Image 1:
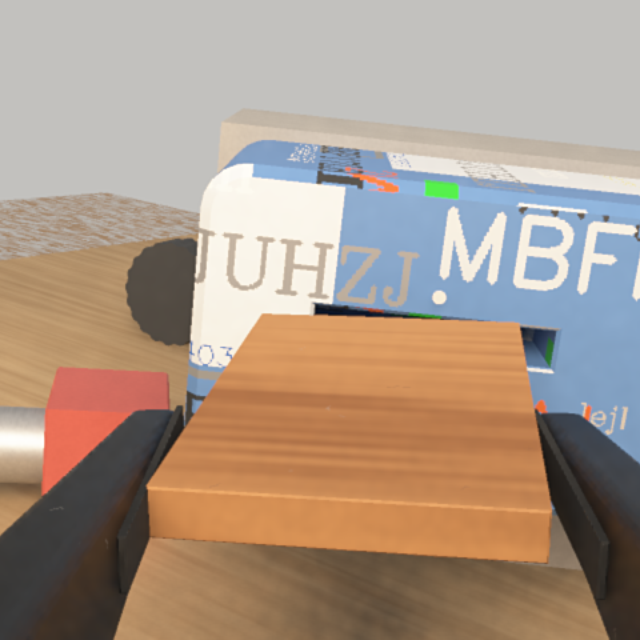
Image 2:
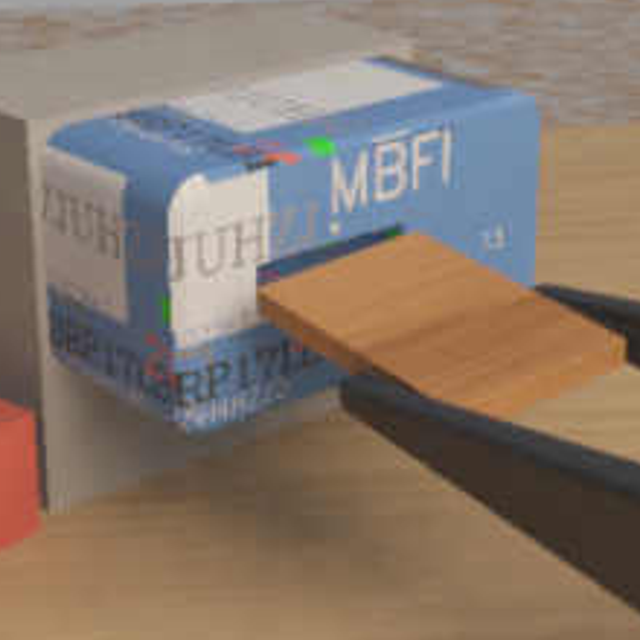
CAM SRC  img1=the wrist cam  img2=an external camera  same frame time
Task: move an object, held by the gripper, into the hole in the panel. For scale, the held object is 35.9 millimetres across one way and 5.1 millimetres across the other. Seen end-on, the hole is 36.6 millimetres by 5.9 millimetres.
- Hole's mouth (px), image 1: [433, 337]
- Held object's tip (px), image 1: [388, 334]
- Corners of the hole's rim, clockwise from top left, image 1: [314, 306], [557, 332], [551, 369], [310, 343]
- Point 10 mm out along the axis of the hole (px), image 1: [439, 357]
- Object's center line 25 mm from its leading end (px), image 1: [373, 397]
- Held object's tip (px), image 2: [339, 271]
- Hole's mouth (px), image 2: [334, 259]
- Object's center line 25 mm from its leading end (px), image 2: [422, 319]
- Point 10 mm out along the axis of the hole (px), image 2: [369, 273]
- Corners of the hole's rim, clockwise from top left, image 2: [258, 267], [405, 223], [404, 252], [258, 297]
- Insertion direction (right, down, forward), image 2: [-0.67, -0.26, 0.69]
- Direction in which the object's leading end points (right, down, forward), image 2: [-0.59, -0.32, 0.74]
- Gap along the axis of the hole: 10 mm
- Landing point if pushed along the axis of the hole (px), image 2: [303, 256]
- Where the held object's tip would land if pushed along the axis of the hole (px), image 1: [385, 316]
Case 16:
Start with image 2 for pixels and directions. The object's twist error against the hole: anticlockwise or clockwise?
The twist error is anticlockwise.
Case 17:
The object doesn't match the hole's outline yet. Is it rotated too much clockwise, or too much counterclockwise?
It's rotated too much counterclockwise.
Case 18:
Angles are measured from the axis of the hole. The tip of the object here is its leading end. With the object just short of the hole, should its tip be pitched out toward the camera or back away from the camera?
Out toward the camera
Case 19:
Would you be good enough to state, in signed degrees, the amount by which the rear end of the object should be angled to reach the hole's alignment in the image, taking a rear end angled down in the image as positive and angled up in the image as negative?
-5°
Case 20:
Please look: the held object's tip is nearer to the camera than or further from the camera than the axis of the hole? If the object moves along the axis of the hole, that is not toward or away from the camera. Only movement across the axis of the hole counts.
Nearer
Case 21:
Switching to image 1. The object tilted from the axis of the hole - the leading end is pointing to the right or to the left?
Right
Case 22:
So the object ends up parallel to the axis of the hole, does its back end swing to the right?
Yes
